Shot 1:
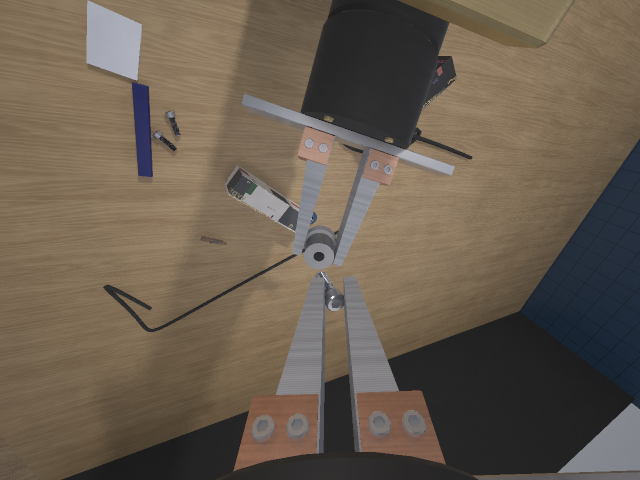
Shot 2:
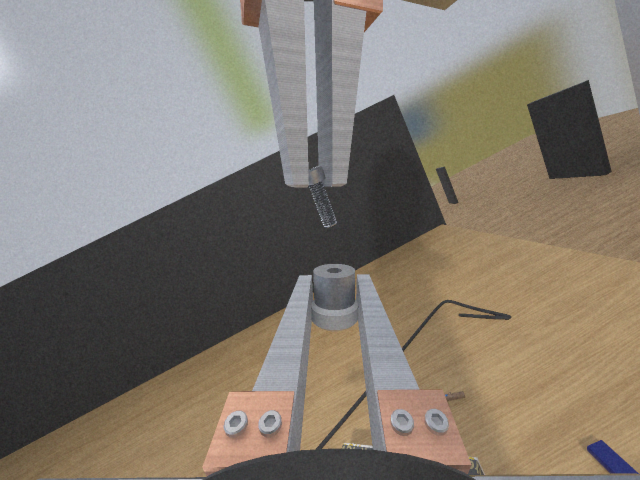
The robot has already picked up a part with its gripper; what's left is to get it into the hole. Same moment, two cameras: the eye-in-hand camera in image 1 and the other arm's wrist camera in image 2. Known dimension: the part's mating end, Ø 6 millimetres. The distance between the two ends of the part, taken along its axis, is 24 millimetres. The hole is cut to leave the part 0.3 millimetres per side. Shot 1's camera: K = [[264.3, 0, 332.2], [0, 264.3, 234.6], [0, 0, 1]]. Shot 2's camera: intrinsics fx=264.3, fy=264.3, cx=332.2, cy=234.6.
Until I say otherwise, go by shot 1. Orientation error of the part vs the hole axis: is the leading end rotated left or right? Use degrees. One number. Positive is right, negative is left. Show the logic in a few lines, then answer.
Leading end at (320, 275)
20 mm back along its center line: (333, 298)
If it were straight, that would be at (319, 300)
The difference has a component of 14.3 px right
At about 2.16 px/mm, that's 14.3 / 2.16 = 6.6 mm
Its tail end leans asin(6.6 / 20) = 19° that way, so its leading end points left
Answer: -19
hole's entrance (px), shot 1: (319, 256)
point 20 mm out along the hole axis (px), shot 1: (317, 275)
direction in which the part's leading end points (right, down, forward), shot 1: [-0.35, -0.40, 0.85]
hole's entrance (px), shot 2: (334, 270)
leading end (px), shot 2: (330, 224)
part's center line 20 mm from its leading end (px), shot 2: (313, 178)
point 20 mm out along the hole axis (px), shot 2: (333, 225)
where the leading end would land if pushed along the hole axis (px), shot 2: (331, 270)
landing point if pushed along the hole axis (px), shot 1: (321, 256)
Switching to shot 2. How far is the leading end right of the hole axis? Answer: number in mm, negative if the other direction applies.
-1.3
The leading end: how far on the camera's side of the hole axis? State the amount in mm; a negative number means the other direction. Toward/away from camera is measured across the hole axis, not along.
0.6
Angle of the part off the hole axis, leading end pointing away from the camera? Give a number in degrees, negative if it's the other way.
6
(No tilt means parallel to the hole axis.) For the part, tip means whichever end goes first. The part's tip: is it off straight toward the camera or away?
Away, by 6°.
